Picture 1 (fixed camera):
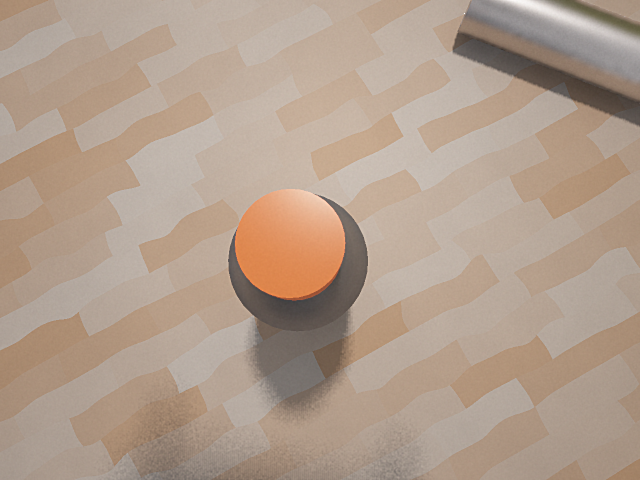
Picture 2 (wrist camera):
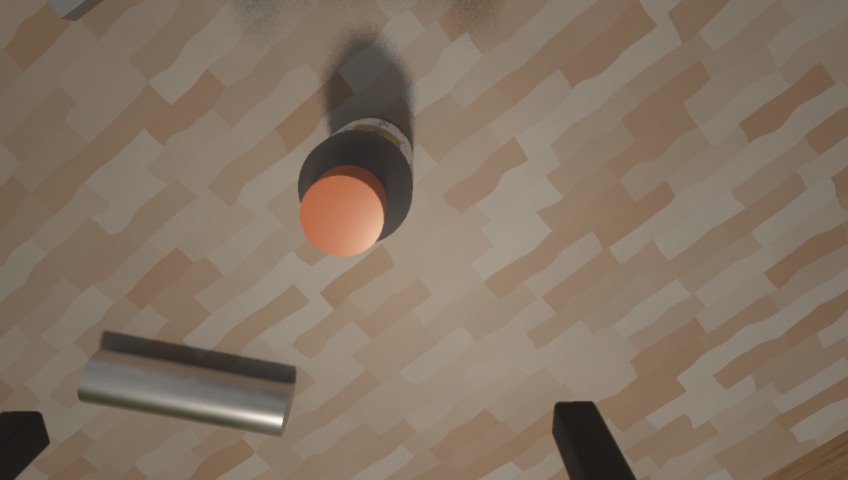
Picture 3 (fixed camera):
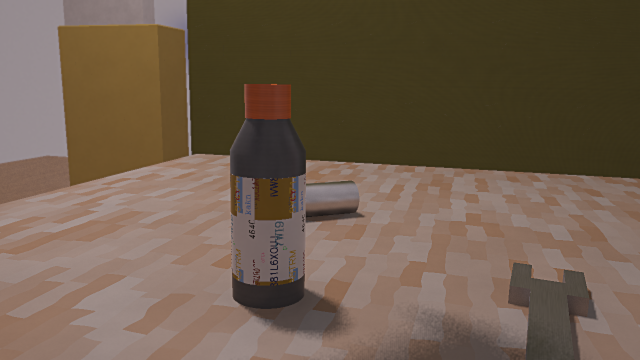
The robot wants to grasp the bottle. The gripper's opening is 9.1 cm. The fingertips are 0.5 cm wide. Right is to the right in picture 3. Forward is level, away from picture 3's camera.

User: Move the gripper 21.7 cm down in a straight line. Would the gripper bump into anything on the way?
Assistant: Yes.
